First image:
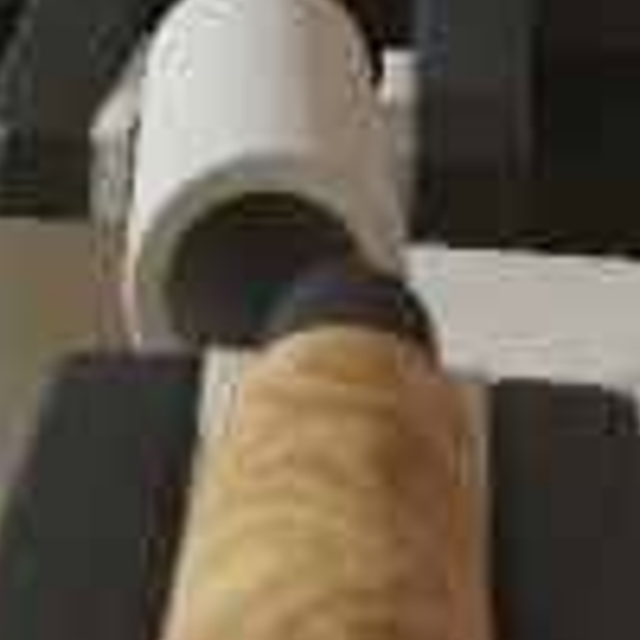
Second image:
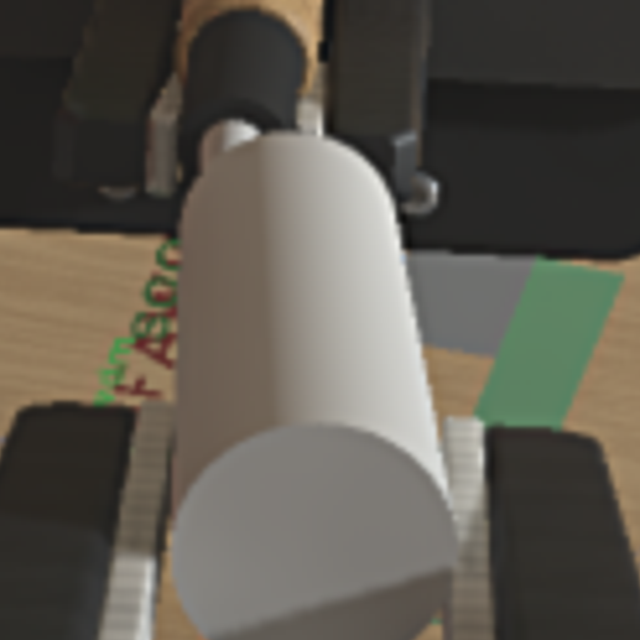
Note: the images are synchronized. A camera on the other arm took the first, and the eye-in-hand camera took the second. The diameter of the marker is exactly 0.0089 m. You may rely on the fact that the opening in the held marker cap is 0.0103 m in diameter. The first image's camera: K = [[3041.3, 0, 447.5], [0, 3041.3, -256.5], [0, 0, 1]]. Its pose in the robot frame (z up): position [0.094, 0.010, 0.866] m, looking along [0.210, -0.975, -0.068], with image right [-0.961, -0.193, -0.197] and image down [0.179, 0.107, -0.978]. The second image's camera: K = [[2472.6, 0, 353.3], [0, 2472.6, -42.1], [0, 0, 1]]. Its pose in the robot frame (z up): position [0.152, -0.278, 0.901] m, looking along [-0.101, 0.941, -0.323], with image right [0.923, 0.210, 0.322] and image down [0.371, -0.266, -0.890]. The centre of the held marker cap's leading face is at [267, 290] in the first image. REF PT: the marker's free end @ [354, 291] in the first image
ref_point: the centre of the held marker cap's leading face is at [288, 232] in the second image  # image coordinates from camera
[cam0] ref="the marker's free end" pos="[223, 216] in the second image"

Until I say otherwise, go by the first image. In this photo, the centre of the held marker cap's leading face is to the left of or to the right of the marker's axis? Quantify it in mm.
left, 4.3 mm
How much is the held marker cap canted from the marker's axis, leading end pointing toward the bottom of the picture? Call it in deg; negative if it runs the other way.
4
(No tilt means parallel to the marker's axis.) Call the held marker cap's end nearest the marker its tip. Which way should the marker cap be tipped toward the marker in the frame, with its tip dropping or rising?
rising
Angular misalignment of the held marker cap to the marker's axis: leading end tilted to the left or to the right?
right
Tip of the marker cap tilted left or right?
Right
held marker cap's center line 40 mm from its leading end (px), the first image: [258, 87]
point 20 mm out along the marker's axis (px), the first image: [361, 201]
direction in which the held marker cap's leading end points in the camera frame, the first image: [0.07, 0.14, -0.99]
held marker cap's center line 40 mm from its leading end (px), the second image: [313, 539]
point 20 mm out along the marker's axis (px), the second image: [201, 366]
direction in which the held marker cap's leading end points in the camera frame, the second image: [-0.06, -0.28, 0.96]
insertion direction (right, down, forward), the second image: [0.01, -0.34, 0.94]
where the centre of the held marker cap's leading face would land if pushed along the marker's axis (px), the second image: [288, 226]
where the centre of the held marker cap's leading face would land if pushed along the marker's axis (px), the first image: [266, 294]
